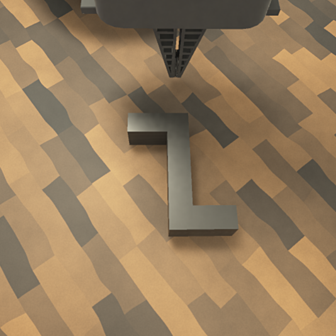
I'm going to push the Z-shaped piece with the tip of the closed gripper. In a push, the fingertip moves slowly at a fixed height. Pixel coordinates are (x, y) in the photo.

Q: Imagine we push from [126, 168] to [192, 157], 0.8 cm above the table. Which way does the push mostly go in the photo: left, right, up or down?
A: right

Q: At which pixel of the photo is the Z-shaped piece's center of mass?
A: [178, 172]

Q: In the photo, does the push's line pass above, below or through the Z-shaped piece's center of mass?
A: Above it

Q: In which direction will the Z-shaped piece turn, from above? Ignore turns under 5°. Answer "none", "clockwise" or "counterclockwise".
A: clockwise
